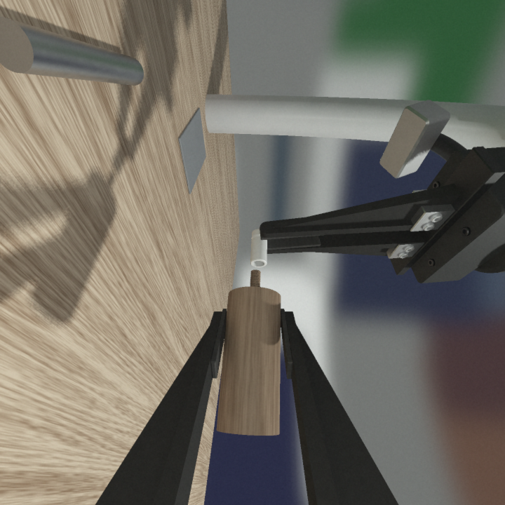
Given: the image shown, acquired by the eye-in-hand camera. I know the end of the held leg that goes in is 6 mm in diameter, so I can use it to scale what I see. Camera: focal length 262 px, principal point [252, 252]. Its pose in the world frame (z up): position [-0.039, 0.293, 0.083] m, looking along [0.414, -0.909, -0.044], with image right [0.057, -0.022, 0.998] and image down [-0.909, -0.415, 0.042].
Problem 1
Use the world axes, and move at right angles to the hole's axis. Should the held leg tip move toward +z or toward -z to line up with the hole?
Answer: +z
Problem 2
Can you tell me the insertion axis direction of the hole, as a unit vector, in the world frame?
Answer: [0.99, -0.13, -0.02]
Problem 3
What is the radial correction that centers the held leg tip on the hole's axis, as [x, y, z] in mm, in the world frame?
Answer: [0.1, 0.7, 1.5]
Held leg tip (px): [255, 271]
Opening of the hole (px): [258, 263]
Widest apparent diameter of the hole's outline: 12 px
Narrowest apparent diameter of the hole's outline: 6 px
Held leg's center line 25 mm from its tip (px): [253, 313]
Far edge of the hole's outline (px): [258, 266]
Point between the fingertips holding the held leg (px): [253, 315]
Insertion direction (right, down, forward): [0.04, -0.85, 0.53]
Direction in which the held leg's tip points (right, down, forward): [0.05, -0.87, 0.50]
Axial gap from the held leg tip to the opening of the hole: 5 mm
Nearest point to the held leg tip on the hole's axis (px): [258, 271]
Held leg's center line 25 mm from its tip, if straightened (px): [254, 313]
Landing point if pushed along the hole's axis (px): [256, 264]
